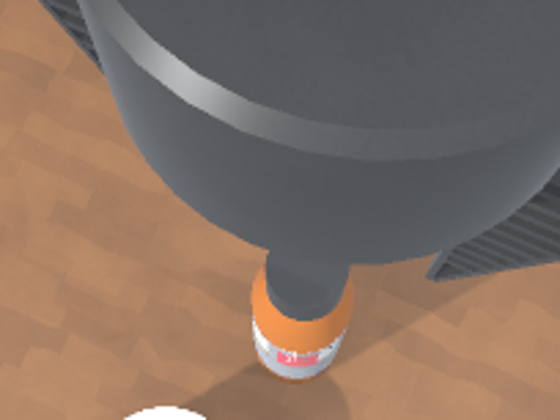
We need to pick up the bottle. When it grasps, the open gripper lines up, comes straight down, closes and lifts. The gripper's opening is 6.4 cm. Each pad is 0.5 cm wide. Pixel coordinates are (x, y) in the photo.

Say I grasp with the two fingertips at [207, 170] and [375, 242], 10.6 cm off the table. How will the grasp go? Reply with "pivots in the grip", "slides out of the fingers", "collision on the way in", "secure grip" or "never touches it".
never touches it
